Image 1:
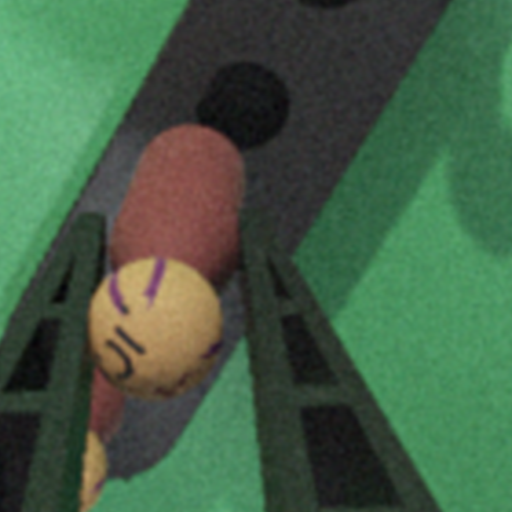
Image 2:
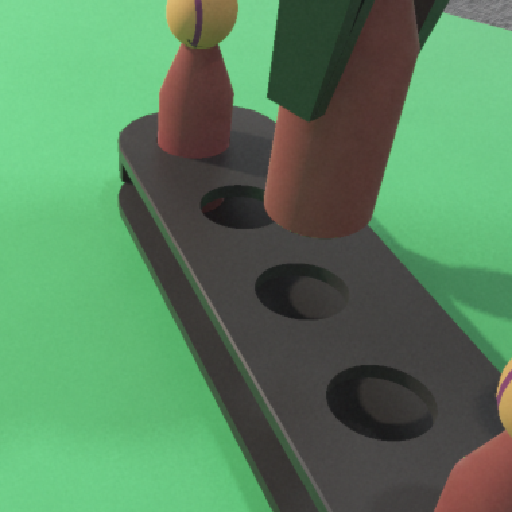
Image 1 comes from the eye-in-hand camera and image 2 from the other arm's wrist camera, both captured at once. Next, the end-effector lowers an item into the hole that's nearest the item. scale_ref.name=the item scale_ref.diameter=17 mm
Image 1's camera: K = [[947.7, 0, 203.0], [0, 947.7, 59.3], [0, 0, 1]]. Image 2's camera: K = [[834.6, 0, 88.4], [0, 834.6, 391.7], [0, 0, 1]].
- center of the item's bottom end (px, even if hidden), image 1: [191, 176]
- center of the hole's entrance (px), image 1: [242, 108]
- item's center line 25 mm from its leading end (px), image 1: [174, 247]
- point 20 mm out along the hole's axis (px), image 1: [245, 139]
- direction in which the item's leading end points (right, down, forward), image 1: [0.08, -0.26, 0.96]
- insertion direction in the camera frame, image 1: [0.02, -0.20, 0.98]
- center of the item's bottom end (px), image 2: [317, 206]
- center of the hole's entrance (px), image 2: [301, 290]
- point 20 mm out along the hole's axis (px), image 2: [319, 196]
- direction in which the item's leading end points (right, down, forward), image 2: [0.03, 0.65, 0.76]
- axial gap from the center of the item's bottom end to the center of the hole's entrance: 23.9 mm
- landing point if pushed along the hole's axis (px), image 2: [295, 323]
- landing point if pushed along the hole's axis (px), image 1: [195, 134]

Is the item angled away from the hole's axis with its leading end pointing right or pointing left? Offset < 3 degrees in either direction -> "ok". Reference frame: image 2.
ok

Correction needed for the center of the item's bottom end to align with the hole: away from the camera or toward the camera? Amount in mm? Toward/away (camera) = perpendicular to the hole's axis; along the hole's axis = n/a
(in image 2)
9.8 mm away

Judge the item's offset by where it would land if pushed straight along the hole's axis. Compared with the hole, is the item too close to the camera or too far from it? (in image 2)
Too close

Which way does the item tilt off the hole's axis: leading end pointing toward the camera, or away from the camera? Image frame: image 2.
away

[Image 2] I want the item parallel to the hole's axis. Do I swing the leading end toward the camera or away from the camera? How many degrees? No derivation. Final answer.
4.7 degrees toward

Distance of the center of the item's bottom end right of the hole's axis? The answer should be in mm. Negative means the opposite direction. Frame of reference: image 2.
0.0
